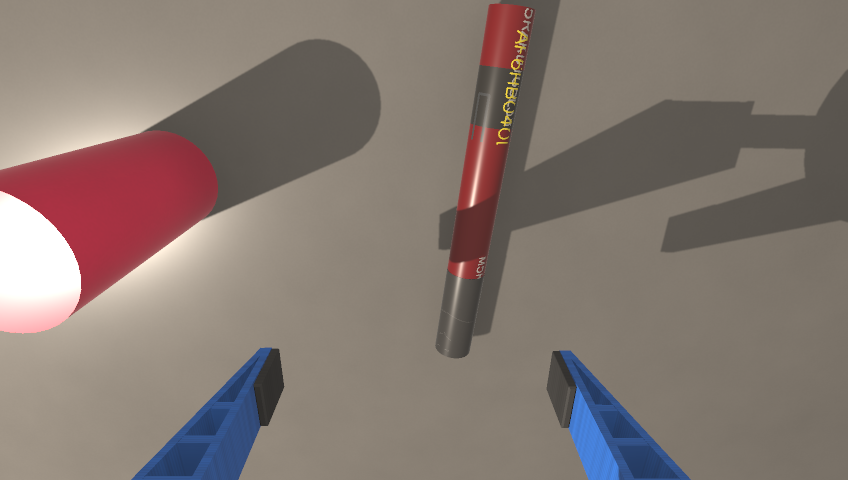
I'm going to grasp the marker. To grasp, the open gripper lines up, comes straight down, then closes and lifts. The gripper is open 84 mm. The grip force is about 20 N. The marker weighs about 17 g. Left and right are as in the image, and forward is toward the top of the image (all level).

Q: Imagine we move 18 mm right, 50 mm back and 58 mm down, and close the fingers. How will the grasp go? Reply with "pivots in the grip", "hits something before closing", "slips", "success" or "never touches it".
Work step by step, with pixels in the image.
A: Open fingertips: [368, 371] and [541, 373]
Their height above the table: 6 mm
Way in: clear.
Between the pads: nothing. They close 8 mm to the side of it.
Answer: never touches it

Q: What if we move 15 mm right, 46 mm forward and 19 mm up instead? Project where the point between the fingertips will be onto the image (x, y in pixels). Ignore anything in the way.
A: [479, 261]

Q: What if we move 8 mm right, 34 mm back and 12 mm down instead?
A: [438, 421]

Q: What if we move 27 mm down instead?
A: [416, 320]

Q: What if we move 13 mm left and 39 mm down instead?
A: [383, 304]
